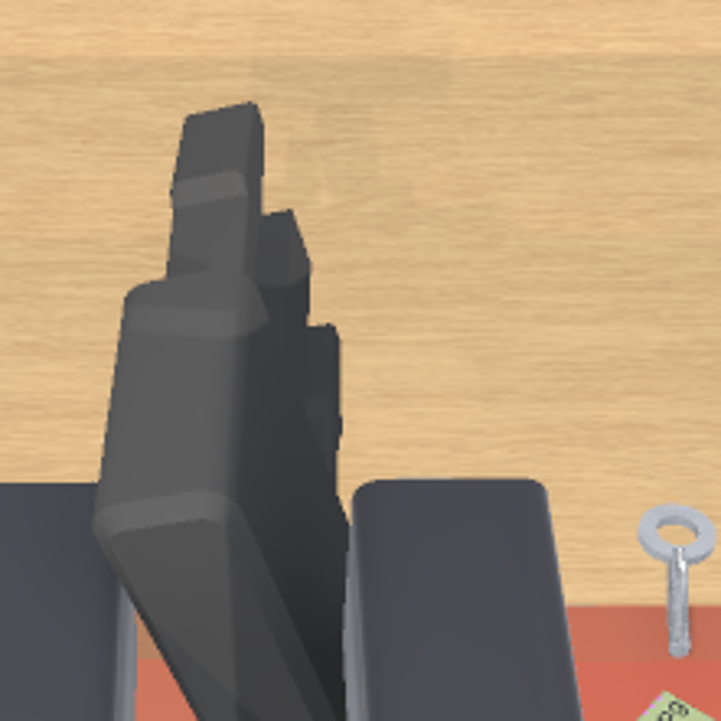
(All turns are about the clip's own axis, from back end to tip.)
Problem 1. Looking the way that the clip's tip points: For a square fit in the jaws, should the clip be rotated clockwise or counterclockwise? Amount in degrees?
clockwise, 17°
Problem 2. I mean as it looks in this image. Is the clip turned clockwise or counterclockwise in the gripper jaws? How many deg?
counterclockwise, 17°
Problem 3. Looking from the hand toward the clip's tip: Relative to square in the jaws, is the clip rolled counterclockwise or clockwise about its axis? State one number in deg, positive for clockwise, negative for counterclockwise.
-17
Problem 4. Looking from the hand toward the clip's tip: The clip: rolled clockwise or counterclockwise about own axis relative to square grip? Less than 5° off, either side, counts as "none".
counterclockwise
